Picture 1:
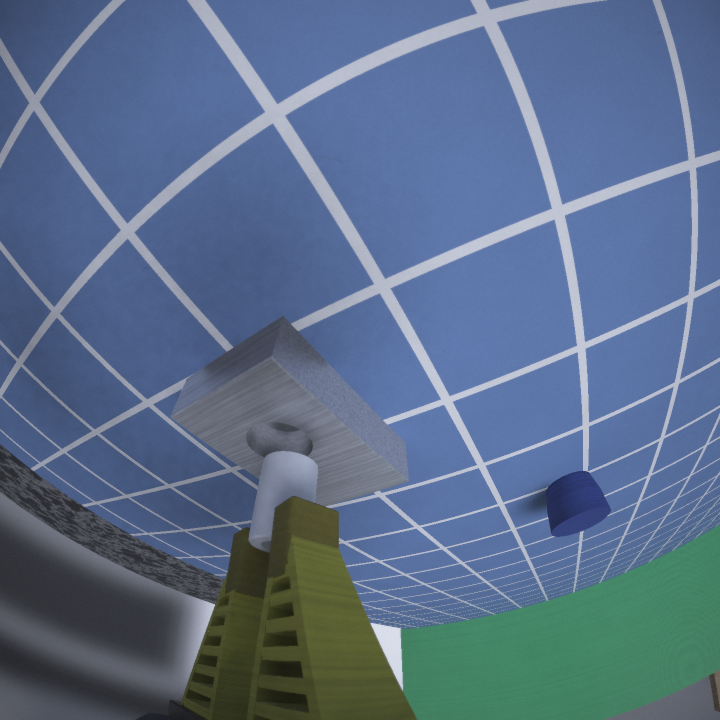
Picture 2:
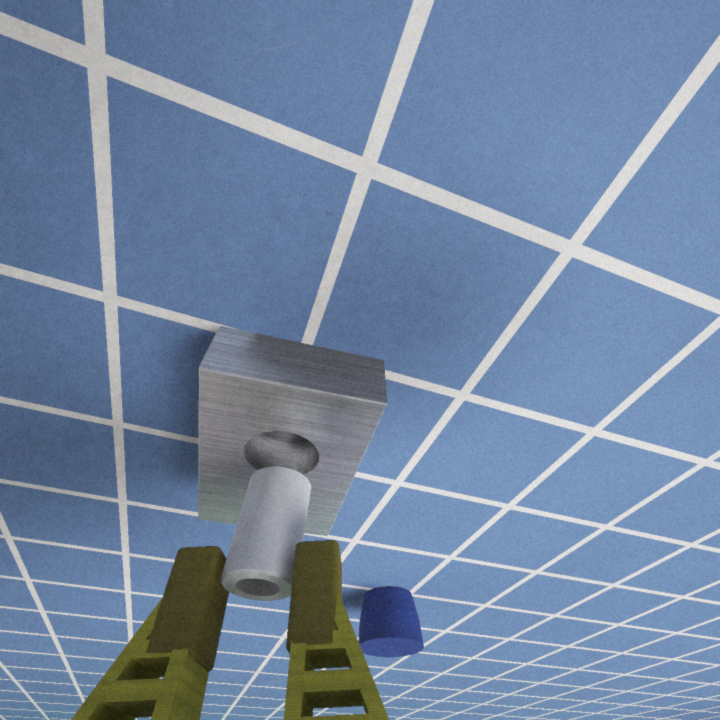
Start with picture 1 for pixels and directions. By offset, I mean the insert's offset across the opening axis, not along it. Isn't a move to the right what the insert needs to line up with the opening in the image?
No
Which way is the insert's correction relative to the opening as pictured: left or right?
Left
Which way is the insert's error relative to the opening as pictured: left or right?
Right
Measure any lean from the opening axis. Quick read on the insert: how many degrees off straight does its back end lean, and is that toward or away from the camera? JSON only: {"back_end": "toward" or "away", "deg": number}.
{"back_end": "away", "deg": 2}
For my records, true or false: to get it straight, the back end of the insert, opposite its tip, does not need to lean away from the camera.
True
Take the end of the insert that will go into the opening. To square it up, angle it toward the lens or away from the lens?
Away from the lens
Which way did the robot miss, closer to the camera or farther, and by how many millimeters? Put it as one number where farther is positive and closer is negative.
+2 mm
